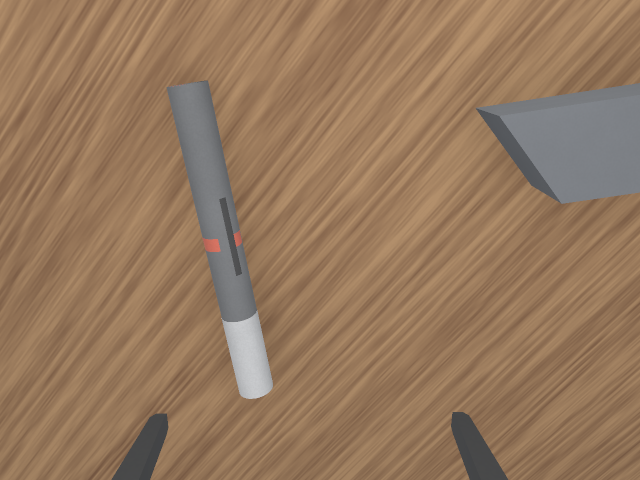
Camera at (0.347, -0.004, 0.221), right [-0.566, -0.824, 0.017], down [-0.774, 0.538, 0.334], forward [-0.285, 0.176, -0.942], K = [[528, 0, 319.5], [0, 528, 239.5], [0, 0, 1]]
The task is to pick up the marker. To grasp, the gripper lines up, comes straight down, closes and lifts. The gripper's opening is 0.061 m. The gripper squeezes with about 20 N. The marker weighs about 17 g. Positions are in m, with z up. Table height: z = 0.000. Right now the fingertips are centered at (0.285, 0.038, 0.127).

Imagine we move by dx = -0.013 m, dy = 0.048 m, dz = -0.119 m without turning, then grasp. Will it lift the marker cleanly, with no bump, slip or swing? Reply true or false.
true

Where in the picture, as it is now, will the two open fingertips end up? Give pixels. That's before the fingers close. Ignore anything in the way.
(172, 318) and (308, 317)

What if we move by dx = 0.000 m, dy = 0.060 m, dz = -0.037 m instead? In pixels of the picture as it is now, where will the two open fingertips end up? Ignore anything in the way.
(44, 435) and (249, 434)

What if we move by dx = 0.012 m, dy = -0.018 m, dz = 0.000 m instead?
(197, 339) and (498, 338)

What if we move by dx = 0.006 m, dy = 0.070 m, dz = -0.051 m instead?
(27, 407) and (216, 406)

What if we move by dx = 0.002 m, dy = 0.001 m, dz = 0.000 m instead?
(158, 418) and (442, 417)
